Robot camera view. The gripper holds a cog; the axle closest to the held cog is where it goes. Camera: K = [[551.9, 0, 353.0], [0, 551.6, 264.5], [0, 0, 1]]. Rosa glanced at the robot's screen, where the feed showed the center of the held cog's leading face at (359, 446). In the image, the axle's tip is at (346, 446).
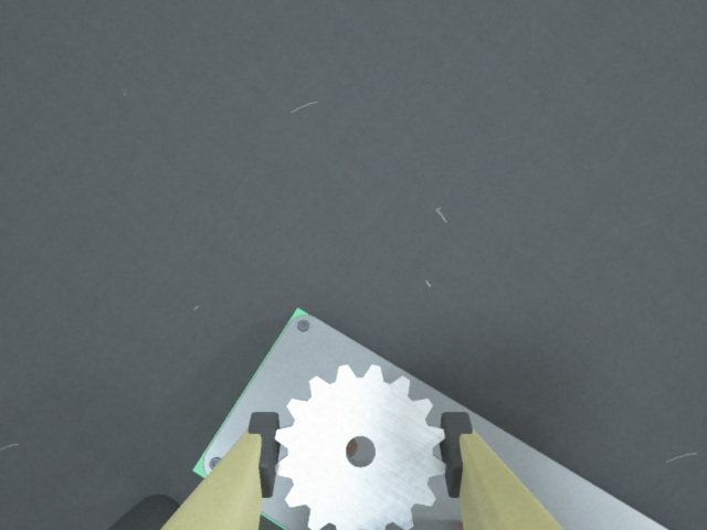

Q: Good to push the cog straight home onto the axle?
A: No. Swing the cog's tail end 6° right and 6° up in the image, pivoting on its leading end. Shift the cog 3 mm left. Then guide it straight on.
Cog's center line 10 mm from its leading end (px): (360, 450)
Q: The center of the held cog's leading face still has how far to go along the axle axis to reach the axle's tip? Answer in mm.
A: Unclear from nearly end-on: about 3 to 19 mm. A side view would help.
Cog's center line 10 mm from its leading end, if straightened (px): (364, 445)
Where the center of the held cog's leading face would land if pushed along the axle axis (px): (357, 446)
